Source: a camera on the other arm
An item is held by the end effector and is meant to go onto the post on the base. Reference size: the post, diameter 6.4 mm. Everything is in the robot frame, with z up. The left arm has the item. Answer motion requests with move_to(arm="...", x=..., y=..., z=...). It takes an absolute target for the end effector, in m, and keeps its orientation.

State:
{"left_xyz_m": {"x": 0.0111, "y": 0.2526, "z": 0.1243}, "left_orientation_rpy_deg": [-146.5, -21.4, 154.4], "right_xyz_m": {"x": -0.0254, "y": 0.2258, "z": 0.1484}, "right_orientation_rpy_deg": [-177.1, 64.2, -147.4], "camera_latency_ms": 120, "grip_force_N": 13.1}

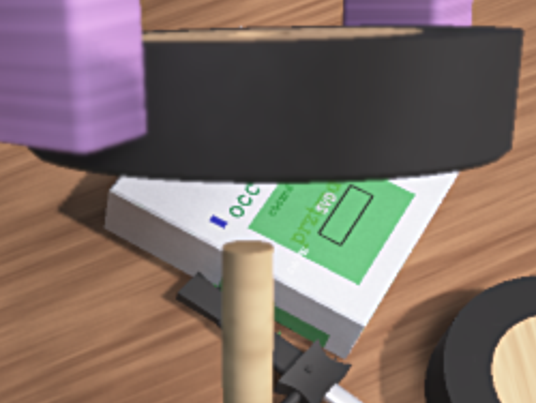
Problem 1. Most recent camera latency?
120 ms
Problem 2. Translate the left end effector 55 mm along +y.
move_to(arm="left", x=0.0111, y=0.3076, z=0.1243)
